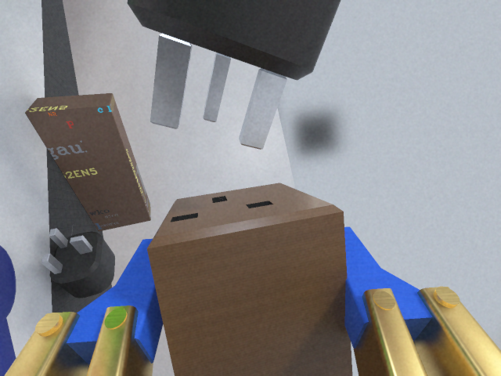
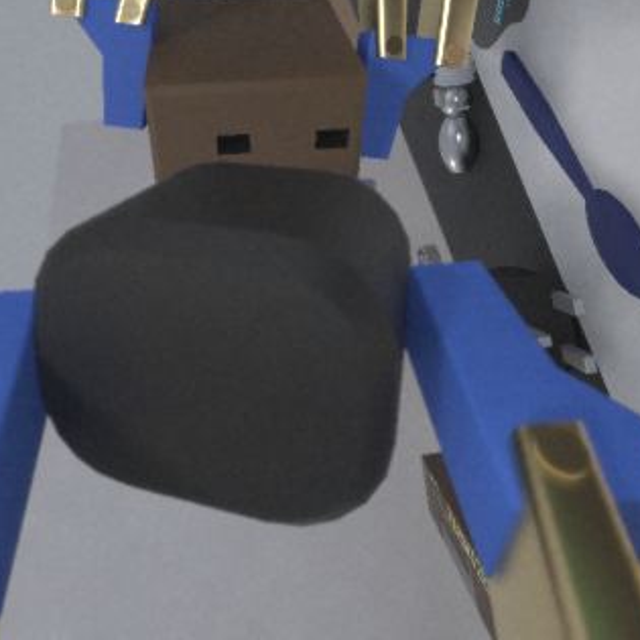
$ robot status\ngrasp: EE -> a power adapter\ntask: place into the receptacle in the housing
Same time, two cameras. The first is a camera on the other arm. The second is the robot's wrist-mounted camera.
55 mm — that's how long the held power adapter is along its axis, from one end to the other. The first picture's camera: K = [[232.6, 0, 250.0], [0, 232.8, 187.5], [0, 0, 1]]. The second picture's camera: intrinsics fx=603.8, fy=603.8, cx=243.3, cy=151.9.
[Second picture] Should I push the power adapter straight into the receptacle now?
No. Tilt the power adapter's rear end 16° right and 26° to the far side, pivoting on its tip. Shift the power adapter 0.9 mm left and 5.1 mm to the far side. Then push it straight in.
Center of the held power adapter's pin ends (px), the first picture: (209, 124)
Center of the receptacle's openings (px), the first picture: (220, 203)
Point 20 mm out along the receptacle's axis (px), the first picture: (211, 142)
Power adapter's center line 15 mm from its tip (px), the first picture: (221, 69)
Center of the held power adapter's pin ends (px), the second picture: (297, 230)
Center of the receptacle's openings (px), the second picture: (282, 176)
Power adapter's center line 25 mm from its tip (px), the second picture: (263, 280)
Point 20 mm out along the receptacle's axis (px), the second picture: (293, 233)
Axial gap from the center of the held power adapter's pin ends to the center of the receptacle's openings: 25.0 mm
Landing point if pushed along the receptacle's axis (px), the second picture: (282, 158)
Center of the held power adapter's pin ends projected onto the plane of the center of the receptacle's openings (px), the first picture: (222, 207)
